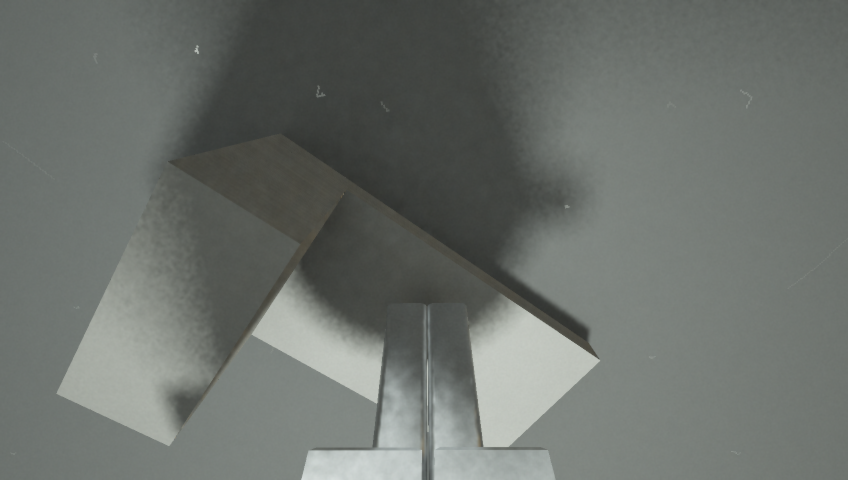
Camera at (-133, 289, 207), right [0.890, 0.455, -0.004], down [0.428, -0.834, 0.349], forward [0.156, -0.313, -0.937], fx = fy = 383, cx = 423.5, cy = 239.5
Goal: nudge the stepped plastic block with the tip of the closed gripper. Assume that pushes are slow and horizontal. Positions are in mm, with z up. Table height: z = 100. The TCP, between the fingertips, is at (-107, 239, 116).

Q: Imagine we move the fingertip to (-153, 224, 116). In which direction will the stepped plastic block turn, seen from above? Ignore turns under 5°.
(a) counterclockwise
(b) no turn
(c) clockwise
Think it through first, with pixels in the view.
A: The push goes from (427, 318) to (247, 291).
In the view, it goes mostly left.
The center of mass is at (330, 303).
The push's line passes through the center of mass.
Pushing left, through the center of mass, slides it with almost no turn.
Answer: b
